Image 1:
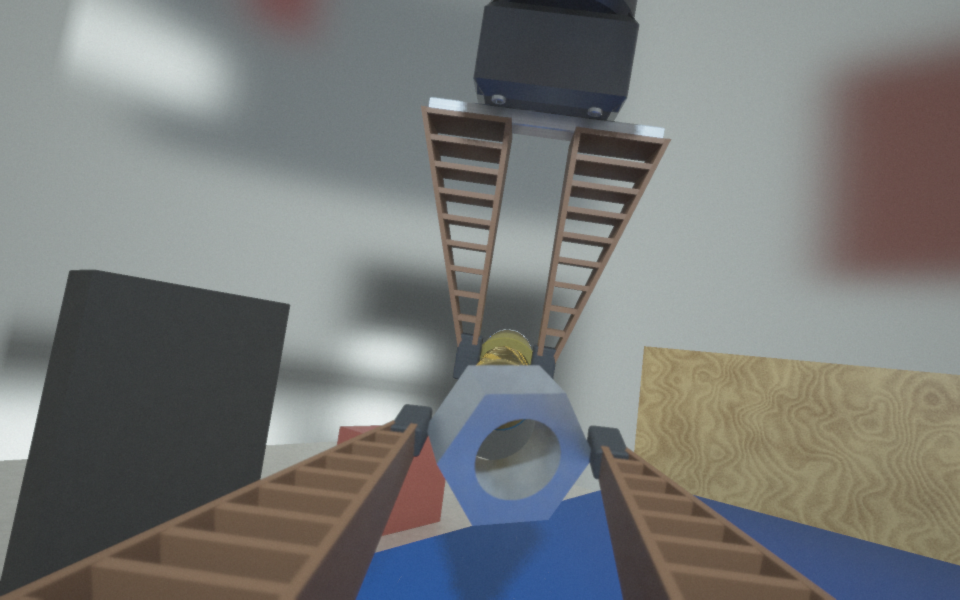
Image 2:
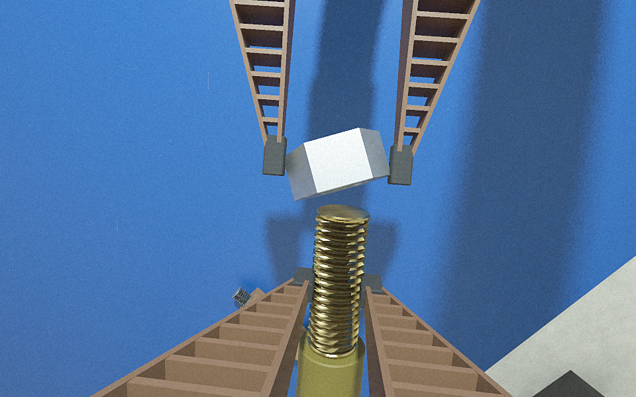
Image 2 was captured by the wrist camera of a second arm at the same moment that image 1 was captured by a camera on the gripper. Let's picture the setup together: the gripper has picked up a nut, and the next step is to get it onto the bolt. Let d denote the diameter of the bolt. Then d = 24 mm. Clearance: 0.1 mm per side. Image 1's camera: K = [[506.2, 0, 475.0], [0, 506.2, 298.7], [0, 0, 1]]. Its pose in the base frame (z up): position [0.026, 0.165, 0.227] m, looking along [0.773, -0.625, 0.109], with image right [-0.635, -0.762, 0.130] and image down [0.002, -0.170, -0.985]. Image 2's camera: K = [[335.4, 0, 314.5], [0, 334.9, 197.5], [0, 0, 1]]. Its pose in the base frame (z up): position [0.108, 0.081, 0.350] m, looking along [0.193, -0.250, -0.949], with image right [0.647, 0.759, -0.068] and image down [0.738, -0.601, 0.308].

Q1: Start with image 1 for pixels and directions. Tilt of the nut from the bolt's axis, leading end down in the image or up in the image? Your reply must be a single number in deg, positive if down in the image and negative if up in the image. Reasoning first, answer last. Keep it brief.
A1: Leading end at (497, 424)
20 mm back along its center line: (518, 459)
If it were straight, that would be at (495, 440)
The difference has a component of 19.9 px down in the image
At about 3.76 px/mm, that's 19.9 / 3.76 = 5.3 mm
Its tail end leans asin(5.3 / 20) = 15° that way, so its leading end points up in the image
So: -15
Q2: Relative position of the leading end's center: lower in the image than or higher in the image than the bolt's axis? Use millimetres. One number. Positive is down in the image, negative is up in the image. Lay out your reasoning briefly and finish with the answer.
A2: Leading end at (497, 424), bolt at (499, 395)
Gap along the axis ≈ 8.2 mm
Pushed straight on, it lands at (498, 418)
Its miss has a component of 23.6 px down in the image
Scale that way ≈ 3.12 px/mm
Offset = 23.6 / 3.12 = 7.6 mm
So: 7.6
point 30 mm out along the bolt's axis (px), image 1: (495, 413)
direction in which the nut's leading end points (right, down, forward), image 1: [-0.23, -0.24, 0.94]
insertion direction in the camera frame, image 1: [0.08, 0.03, 1.00]
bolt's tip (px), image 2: (343, 210)
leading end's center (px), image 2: (342, 188)
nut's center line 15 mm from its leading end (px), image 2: (333, 156)
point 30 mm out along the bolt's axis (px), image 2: (349, 139)
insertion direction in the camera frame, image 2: [-0.06, 0.97, 0.22]
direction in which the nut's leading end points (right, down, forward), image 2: [0.26, 0.96, -0.03]
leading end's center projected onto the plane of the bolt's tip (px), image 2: (341, 206)
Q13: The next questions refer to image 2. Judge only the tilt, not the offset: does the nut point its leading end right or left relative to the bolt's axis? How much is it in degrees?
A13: 20° right
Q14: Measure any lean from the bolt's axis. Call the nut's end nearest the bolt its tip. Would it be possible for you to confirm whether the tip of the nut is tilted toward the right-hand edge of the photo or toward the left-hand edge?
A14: It is tilted toward the right-hand edge.
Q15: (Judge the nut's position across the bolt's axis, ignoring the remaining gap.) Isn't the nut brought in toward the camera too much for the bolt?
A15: No
